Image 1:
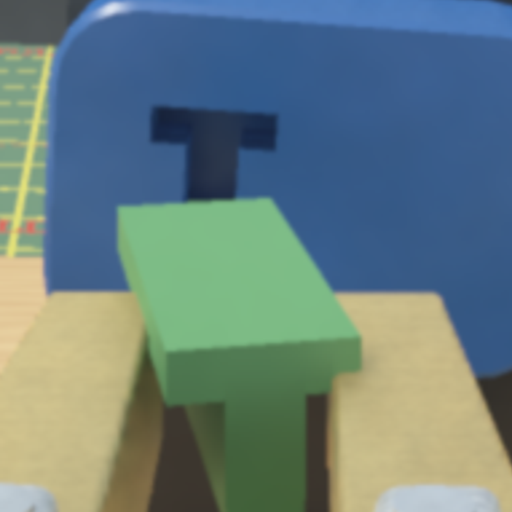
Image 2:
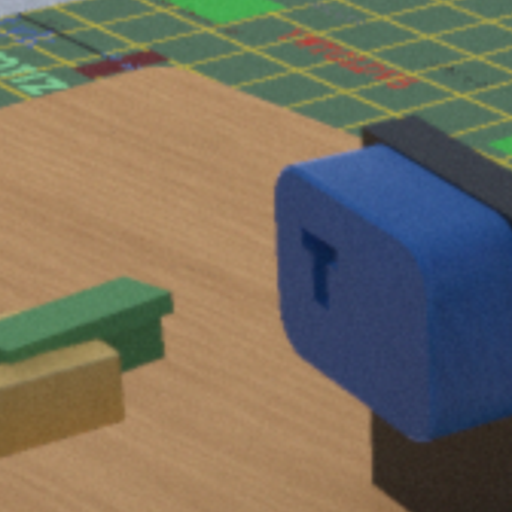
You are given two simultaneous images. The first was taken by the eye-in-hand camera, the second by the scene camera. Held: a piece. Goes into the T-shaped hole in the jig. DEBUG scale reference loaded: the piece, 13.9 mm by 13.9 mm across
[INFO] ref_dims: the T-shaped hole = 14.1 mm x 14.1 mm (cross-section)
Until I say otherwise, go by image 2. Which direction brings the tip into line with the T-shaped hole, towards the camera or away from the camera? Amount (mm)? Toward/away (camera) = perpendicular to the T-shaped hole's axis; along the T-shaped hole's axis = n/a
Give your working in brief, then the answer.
Image 2: tip at [151, 318], T-shaped hole at [320, 271]
Image 1: tip at [195, 275], T-shaped hole at [211, 171]
Let g be the gap along the axis, d the offset away from image 2's camera, and s the offset downward in image 2
s ≈ 0.8 mm
In image 2 it looks 31.1 mm out along the axis: 0.91 g + 0.42 d = 31.1
In image 1 it looks 0.7 mm across the axis (right is positive): -0.82 d + 0.58 s = 0.7
Solving: g = 34.3 mm, d = -0.3 mm
Answer: 0.3 mm away

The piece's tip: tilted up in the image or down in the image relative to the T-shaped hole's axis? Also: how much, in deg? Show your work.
Tip at [151, 318]
10 mm back along its center line: [106, 335]
If it were straight, that would be at [100, 331]
The difference has a component of 5.0 px down in the image
At about 5.51 px/mm, that's 5.0 / 5.51 = 0.9 mm
Its back end leans asin(0.9 / 10) = 5° that way, so its tip points up in the image
Answer: 5 degrees up

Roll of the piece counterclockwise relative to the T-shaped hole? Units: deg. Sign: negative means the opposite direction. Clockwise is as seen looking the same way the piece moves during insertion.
+4

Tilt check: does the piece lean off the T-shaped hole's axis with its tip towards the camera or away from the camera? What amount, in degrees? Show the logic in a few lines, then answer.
Tip at [151, 318]
10 mm back along its center line: [106, 335]
If it were straight, that would be at [100, 331]
The difference has a component of 3.9 px towards the camera
At about 2.07 px/mm, that's 3.9 / 2.07 = 1.9 mm
Its back end leans asin(1.9 / 10) = 11° that way, so its tip points away from the camera
Answer: 11 degrees away
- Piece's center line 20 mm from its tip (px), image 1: [231, 358]
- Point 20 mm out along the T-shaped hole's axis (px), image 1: [199, 222]
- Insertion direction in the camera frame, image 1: [0.01, -0.25, 0.97]
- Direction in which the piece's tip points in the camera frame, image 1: [-0.20, -0.26, 0.95]
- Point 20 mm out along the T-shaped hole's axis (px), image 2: [223, 296]
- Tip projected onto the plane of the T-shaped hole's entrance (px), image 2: [321, 275]
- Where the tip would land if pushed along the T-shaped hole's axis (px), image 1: [216, 176]
